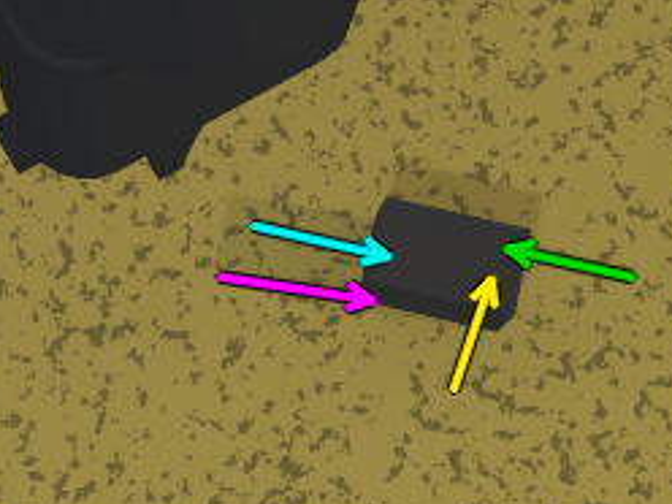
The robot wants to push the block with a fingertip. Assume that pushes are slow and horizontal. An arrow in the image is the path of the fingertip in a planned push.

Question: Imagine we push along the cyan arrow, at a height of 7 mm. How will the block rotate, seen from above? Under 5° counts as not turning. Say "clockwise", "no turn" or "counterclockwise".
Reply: no turn
